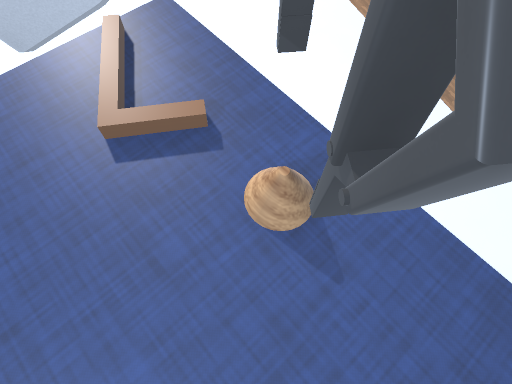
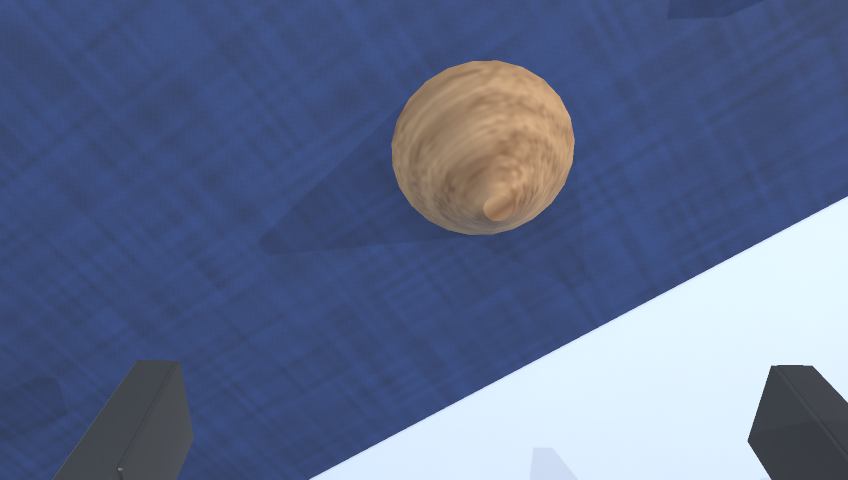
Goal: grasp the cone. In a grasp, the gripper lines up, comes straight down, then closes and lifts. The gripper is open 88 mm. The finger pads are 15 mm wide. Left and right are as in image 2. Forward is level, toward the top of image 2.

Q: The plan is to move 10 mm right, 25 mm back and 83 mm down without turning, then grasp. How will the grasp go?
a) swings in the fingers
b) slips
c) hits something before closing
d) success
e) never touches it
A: e

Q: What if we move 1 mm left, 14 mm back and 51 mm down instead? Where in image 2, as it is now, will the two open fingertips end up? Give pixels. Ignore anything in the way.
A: (263, 299) and (639, 302)

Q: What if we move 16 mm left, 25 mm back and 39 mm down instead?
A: (189, 372) and (580, 375)

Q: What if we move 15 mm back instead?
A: (202, 470) and (738, 473)

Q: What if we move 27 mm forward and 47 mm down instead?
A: (239, 133) and (679, 140)
